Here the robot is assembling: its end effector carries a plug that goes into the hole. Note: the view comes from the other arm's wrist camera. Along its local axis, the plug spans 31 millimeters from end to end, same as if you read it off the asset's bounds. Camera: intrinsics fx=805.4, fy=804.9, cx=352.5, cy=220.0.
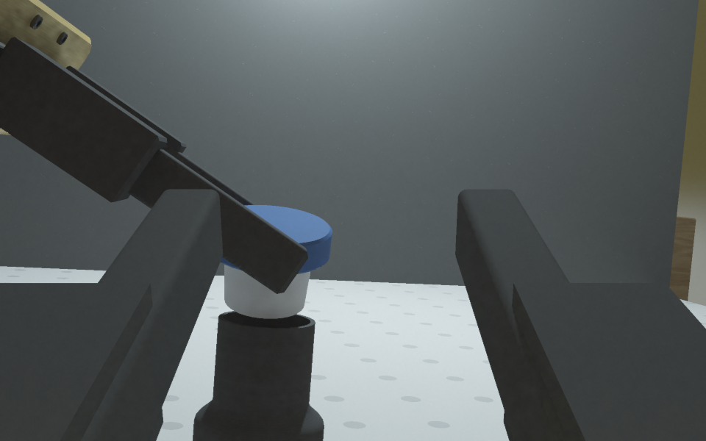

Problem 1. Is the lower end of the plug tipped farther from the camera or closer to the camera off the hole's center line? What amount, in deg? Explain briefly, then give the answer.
If it were straight, the plug would be seen about 80° from end-on
It's seen about 66° from end-on
Its rear end leans 80 - 66 = 14° closer to the camera, so its lower end points farther from the camera
So: Farther, 14°
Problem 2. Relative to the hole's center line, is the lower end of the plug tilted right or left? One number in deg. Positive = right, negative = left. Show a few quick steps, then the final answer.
Lower end at [264, 301]
30 mm back along its center line: [271, 225]
If it were straight, that would be at [270, 220]
The difference has a component of 1.3 px right
At about 2.76 px/mm, that's 1.3 / 2.76 = 0.5 mm
Its rear end leans asin(0.5 / 30) = 1° that way, so its lower end points left
So: -1
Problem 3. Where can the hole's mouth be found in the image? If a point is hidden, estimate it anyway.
[267, 318]
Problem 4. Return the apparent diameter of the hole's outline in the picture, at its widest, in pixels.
87 px
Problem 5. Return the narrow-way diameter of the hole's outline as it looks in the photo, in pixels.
16 px
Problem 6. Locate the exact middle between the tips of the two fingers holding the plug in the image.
[292, 263]
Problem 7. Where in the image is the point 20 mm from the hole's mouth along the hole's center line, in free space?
[271, 265]
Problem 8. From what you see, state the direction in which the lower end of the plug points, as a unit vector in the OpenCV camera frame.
[-0.12, 0.95, 0.31]
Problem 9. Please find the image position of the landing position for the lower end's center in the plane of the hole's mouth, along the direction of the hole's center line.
[263, 318]
